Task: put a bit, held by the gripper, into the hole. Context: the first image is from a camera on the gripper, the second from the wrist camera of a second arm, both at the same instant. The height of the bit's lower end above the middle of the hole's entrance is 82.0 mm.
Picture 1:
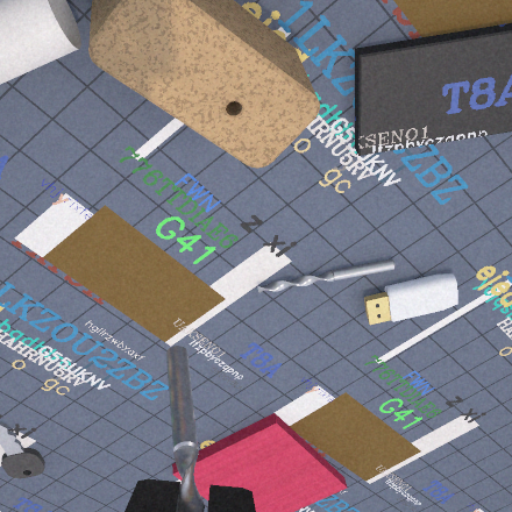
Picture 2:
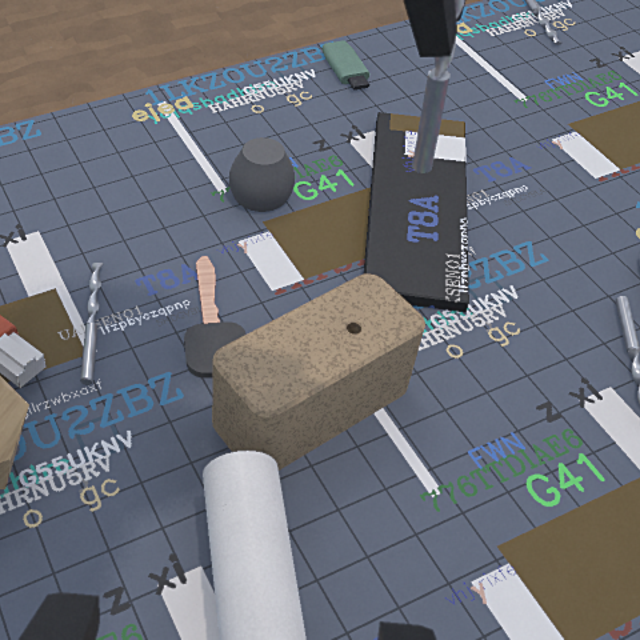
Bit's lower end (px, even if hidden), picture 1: (176, 352)
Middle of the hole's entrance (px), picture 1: (234, 109)
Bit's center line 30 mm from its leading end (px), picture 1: (188, 479)
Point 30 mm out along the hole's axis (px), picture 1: (249, 167)
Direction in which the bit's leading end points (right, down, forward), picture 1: [-0.08, -0.58, 0.81]
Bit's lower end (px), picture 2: (421, 168)
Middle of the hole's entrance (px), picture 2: (354, 327)
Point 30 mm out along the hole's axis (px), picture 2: (367, 258)
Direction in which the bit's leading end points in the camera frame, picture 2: [0.02, 0.67, 0.74]
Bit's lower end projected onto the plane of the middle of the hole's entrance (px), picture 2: (369, 389)
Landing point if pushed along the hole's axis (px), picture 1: (158, 140)
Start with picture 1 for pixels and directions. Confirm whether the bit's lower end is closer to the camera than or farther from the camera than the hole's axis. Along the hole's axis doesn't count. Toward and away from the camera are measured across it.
Farther
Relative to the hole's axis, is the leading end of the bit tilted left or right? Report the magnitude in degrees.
Left, 1°
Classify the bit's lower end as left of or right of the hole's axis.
Left
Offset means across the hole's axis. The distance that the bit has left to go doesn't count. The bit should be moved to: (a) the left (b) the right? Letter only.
b
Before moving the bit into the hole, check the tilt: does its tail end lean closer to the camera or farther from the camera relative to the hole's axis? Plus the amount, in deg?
Closer, 2°
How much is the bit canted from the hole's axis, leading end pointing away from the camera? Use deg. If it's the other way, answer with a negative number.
+2
